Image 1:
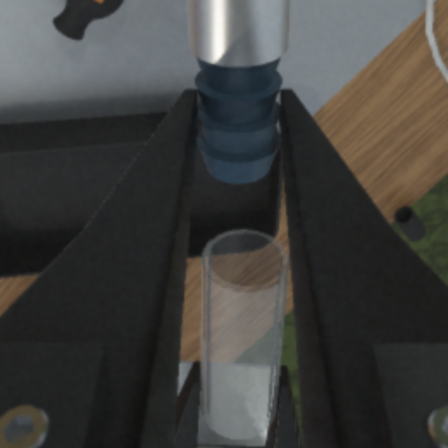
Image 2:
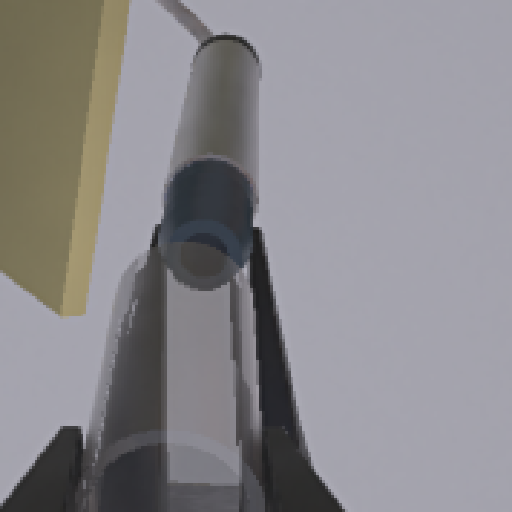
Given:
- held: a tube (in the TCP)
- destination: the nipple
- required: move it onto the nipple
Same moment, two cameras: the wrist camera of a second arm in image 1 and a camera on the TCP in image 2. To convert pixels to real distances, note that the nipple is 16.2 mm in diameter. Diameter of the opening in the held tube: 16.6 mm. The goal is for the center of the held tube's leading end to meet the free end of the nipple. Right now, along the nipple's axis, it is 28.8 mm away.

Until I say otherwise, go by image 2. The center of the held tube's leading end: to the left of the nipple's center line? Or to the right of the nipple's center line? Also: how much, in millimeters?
Left, 2.0 mm

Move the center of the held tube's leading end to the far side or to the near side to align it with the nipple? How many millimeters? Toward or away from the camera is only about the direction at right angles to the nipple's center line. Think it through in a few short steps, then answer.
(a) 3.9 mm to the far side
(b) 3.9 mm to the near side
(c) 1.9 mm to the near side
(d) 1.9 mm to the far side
Image 2: leading end at [184, 305], nipple at [203, 255]
Image 1: leading end at [245, 258], nipple at [238, 164]
Let g be the gap along the axis, d the offset away from image 2's camera, and s the offset to the right in image 2
s ≈ -2.0 mm
In image 2 it looks 7.3 mm out along the axis: 0.38 g + 0.92 d + 0.01 s = 7.3
In image 1 it looks 20.9 mm out along the axis: 0.81 g + 0.58 d + 0.06 s = 20.9
Solving: g = 28.8 mm, d = -3.9 mm
Final answer: a

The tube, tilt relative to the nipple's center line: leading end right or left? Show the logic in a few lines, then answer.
Leading end at [184, 305]
30 mm back along its center line: [176, 413]
If it were straight, that would be at [168, 412]
The difference has a component of 7.7 px right
At about 8.44 px/mm, that's 7.7 / 8.44 = 0.9 mm
Its rear end leans asin(0.9 / 30) = 2° that way, so its leading end points left
Final answer: Left

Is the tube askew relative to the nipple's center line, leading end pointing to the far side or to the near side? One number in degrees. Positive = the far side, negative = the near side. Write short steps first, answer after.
Leading end at [184, 305]
30 mm back along its center line: [176, 413]
If it were straight, that would be at [168, 412]
The difference has a component of 0.0 px to the near side
At about 7.26 px/mm, that's 0.0 / 7.26 = 0.0 mm
Its rear end leans asin(0.0 / 30) = 0° that way
Final answer: 0
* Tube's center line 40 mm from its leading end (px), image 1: [239, 377]
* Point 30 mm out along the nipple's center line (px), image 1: [238, 276]
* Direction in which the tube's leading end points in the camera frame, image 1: [0.03, -0.89, -0.46]
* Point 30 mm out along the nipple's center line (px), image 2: [194, 335]
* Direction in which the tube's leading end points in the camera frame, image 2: [0.04, -0.49, 0.87]
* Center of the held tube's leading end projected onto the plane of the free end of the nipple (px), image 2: [194, 231]
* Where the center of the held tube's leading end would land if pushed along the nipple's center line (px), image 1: [246, 152]
